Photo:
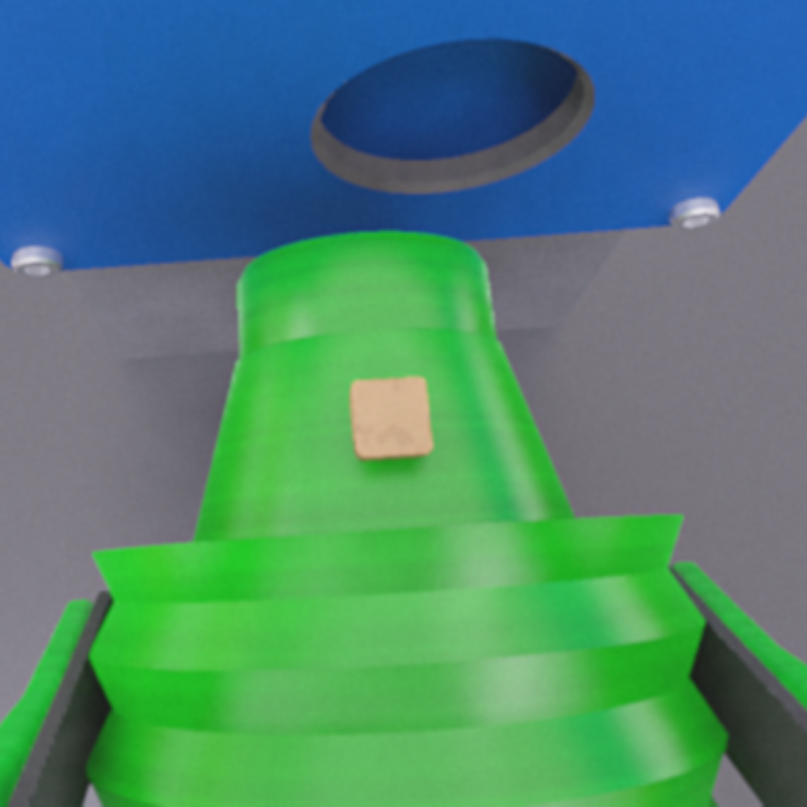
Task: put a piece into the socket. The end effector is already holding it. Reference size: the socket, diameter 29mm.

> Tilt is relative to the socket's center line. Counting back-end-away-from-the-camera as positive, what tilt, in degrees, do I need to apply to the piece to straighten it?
-6.5 degrees
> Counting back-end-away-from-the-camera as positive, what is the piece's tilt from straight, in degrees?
6.5 degrees
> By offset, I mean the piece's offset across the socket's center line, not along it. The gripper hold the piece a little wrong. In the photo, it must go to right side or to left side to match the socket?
Right side
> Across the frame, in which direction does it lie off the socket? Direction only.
left
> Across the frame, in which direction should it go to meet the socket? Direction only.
right
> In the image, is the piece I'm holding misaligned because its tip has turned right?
Yes
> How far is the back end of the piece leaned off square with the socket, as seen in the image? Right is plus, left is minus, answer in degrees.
-2.1°
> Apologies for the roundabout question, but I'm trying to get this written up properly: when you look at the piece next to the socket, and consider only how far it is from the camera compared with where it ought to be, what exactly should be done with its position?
Move it closer to the camera
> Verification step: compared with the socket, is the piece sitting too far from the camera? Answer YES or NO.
YES
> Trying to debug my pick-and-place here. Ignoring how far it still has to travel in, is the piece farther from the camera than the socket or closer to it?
Farther
